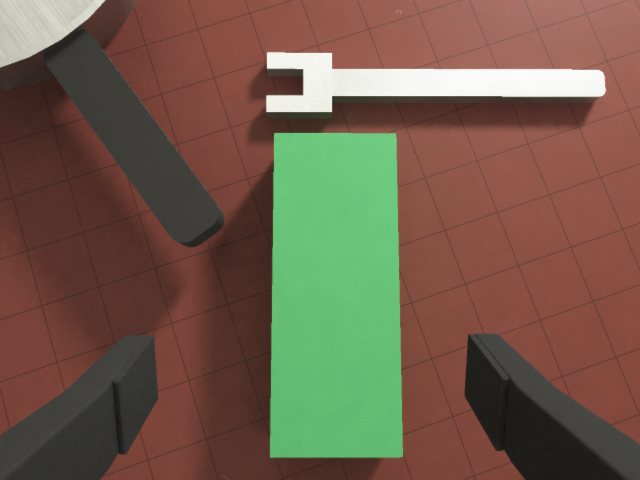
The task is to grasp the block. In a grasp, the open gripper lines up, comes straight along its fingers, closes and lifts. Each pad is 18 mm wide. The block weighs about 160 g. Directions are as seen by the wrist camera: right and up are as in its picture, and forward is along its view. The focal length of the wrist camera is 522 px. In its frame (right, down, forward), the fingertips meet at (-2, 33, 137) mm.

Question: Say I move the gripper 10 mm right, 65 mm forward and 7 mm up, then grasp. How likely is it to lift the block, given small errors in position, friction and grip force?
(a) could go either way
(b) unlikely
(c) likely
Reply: a
